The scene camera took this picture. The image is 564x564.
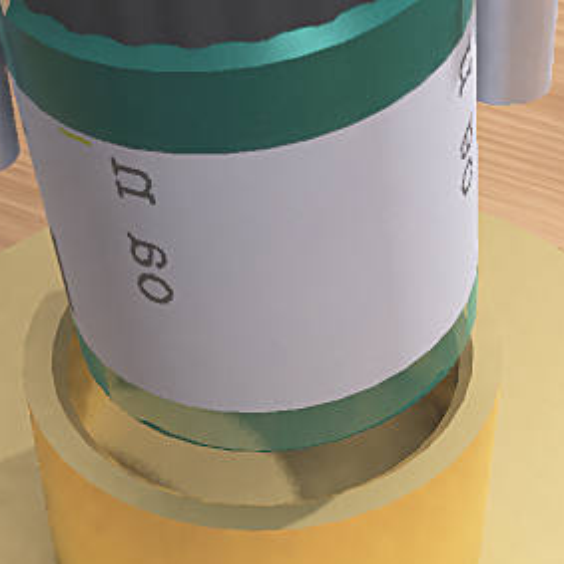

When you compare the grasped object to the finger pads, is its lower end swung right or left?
Right
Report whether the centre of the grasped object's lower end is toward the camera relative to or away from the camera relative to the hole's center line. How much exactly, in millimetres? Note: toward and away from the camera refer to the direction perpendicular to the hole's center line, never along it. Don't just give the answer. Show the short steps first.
Lower end at (277, 310), hole at (261, 346)
Gap along the axis ≈ 8.6 mm
Pushed straight in, it lands at (278, 351)
Its miss has a component of 4.8 px toward the camera
Scale that way ≈ 4.51 px/mm
Offset = 4.8 / 4.51 = 1.1 mm
=> 1.1 mm toward
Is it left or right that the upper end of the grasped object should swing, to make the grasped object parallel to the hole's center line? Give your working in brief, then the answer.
Lower end at (277, 310)
50 mm back along its center line: (239, 31)
If it were straight, that would be at (271, 25)
The difference has a component of 32.0 px left
At about 7.76 px/mm, that's 32.0 / 7.76 = 4.1 mm
Its upper end leans asin(4.1 / 50) = 5° that way, so its lower end points right
=> Right
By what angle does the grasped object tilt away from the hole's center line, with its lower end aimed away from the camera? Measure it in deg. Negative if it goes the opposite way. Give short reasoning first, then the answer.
If it were straight, the grasped object would be seen about 47° from end-on
It's seen about 46° from end-on
Its upper end leans 47 - 46 = 1° toward the camera, so its lower end points away from the camera
=> 1
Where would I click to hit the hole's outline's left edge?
(65, 351)
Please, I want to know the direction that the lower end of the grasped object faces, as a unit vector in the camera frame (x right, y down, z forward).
[0.11, 0.64, 0.76]
